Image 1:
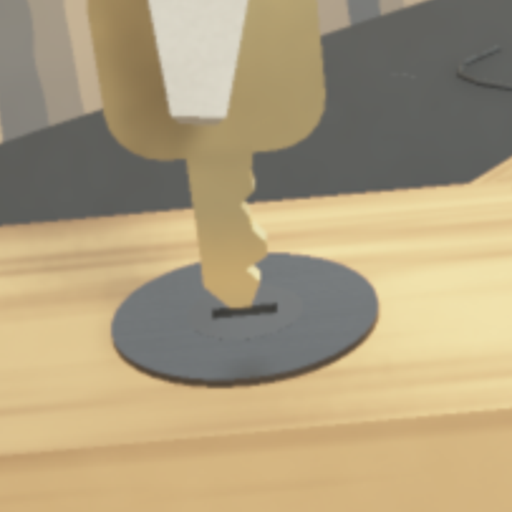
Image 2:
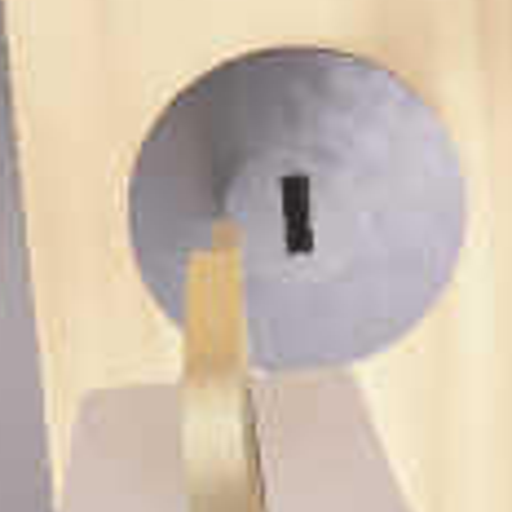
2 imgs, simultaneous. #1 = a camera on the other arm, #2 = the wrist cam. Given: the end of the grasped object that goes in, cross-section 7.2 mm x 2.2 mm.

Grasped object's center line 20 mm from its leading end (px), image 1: (219, 135)

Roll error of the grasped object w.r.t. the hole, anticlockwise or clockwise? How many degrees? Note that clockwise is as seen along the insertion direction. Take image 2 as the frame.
Anticlockwise, 0.4°
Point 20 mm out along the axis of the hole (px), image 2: (329, 336)
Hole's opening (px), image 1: (245, 311)
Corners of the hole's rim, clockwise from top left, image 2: (280, 175), (307, 173), (314, 253), (286, 255)
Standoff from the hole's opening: 5 mm
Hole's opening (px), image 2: (297, 214)
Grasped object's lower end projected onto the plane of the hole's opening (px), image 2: (225, 220)

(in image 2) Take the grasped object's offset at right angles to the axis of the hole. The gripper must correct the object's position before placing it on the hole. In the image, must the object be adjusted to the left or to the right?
To the right

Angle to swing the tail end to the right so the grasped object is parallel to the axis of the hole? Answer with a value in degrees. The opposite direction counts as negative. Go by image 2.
3.8
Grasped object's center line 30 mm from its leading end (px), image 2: (227, 473)
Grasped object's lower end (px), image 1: (240, 301)
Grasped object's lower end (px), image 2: (228, 244)
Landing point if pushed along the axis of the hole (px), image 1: (244, 338)
